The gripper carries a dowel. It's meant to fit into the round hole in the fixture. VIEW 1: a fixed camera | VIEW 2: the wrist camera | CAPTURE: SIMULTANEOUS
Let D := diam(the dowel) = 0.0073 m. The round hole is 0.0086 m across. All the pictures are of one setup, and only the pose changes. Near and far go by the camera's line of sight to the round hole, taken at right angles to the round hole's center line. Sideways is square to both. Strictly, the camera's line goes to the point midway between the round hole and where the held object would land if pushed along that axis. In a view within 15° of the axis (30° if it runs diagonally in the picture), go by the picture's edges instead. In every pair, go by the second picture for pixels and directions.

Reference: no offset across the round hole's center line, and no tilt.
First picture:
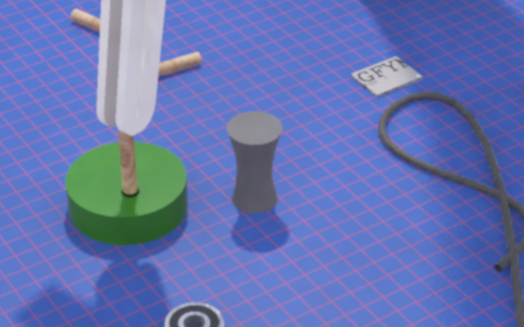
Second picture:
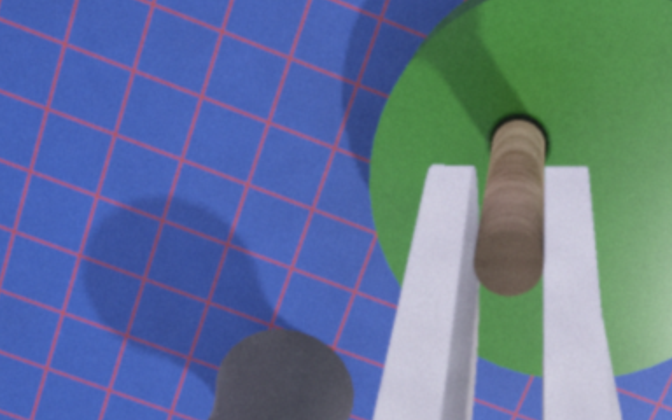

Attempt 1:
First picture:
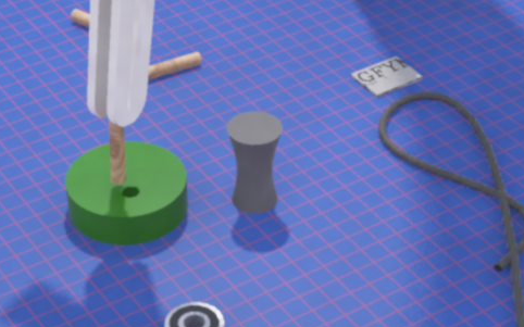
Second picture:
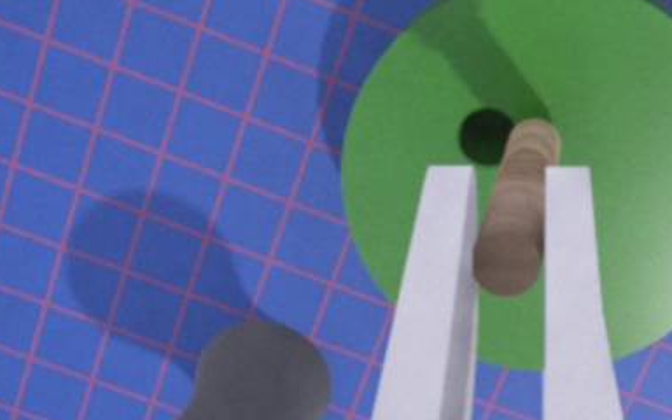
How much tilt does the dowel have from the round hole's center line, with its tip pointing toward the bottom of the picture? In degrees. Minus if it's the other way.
0

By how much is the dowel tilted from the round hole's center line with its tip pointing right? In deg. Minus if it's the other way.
3

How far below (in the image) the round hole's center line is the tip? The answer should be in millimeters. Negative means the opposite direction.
0

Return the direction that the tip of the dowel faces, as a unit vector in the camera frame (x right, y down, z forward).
[0.06, -0.34, 0.94]

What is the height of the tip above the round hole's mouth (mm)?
4 mm

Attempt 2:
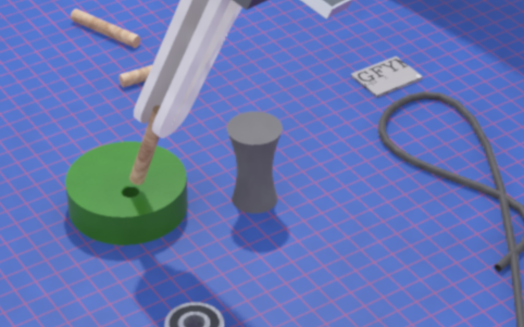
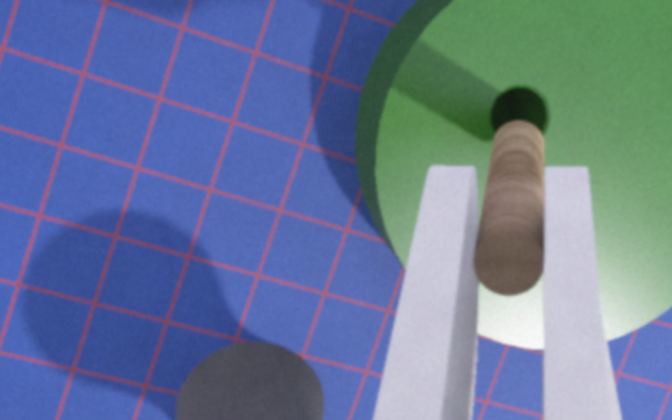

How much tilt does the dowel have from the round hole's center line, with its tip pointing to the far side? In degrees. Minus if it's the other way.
14

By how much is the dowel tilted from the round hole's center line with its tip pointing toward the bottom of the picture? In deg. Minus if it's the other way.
-12

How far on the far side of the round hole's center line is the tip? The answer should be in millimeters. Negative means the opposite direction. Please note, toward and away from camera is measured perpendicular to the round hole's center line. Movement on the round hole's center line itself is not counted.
0

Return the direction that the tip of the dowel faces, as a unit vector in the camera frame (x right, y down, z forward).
[0.01, -0.33, 0.94]

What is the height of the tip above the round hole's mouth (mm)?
7 mm
